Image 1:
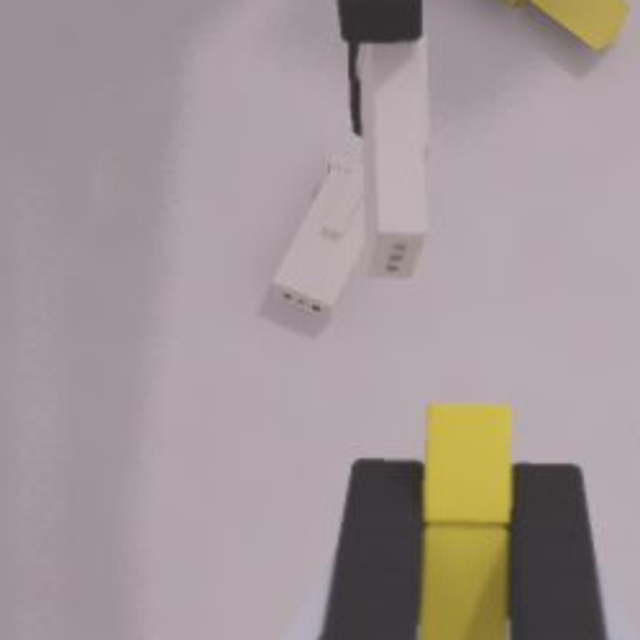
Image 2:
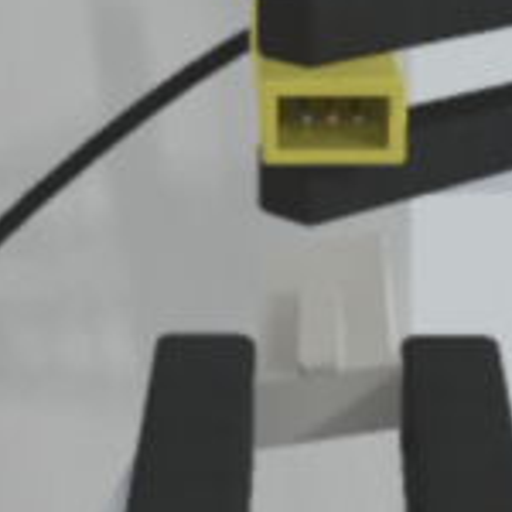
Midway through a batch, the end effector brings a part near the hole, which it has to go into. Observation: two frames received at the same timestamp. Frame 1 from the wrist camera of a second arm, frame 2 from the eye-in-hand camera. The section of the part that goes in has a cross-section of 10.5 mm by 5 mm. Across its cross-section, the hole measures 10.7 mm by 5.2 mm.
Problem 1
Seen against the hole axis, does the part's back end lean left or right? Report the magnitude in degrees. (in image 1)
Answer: left, 4°
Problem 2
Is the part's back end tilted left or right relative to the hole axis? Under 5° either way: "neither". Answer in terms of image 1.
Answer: neither
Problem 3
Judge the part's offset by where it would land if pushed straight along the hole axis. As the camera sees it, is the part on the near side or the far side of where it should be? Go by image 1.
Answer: the far side
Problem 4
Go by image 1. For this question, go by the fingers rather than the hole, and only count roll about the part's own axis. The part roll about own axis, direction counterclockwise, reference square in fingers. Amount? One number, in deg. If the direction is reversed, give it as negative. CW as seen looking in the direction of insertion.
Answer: +10
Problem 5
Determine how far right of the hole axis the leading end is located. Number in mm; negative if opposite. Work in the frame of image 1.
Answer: -8.0
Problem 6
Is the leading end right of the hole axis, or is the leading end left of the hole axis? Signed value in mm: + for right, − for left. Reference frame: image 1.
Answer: -8.0
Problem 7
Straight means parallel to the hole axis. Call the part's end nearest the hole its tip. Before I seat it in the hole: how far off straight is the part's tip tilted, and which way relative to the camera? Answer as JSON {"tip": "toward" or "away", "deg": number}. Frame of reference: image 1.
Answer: {"tip": "toward", "deg": 3}
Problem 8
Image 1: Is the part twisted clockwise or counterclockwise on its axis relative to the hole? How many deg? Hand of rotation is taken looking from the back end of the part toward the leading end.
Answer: counterclockwise, 10°
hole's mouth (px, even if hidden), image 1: (468, 422)
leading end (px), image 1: (396, 257)
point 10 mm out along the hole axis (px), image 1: (470, 328)
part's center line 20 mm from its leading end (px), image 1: (389, 90)
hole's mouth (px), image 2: (333, 123)
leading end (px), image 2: (327, 265)
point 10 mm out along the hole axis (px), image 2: (340, 151)
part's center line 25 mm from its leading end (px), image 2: (328, 394)
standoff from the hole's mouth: 18.2 mm
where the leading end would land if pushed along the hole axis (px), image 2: (316, 204)
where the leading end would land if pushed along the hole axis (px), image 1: (389, 424)
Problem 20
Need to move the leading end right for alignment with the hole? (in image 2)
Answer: yes
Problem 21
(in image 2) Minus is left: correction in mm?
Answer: 3.1 mm
